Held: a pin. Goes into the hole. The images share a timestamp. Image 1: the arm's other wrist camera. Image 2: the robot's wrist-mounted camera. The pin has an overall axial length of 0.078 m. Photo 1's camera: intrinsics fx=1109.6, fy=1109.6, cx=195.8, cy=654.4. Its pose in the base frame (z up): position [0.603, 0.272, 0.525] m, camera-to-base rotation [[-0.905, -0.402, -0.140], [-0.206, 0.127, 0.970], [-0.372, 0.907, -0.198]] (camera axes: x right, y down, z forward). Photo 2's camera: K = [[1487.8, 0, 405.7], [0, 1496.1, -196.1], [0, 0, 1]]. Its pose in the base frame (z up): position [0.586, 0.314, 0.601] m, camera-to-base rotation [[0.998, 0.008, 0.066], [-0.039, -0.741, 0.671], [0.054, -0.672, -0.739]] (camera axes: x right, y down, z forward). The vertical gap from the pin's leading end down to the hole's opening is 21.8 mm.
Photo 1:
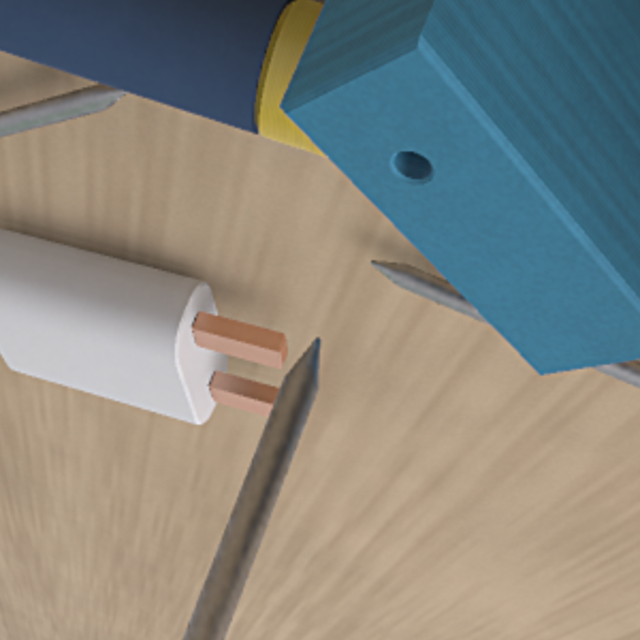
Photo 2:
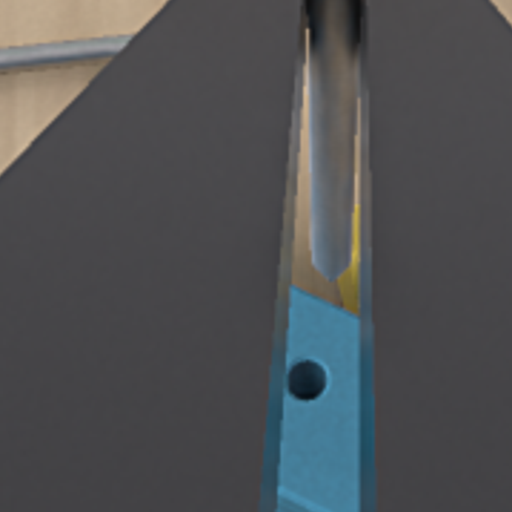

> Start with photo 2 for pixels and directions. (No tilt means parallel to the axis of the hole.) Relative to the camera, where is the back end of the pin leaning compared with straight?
Toward the camera

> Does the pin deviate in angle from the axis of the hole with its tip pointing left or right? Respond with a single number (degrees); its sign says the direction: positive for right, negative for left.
1

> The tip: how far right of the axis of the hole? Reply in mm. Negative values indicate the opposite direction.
2

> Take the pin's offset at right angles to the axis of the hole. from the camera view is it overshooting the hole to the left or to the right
to the right

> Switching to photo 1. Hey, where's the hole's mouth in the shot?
x=411, y=168

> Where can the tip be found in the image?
x=318, y=339

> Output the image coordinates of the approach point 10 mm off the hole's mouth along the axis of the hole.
x=379, y=247

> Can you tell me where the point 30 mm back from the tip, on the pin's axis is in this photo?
x=217, y=602

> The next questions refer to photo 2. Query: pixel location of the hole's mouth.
x=307, y=378

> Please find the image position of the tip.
x=331, y=278

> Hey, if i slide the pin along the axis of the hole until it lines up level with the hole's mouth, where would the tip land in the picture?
x=327, y=371

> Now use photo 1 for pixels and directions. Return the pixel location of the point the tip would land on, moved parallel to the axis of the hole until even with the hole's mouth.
x=390, y=162
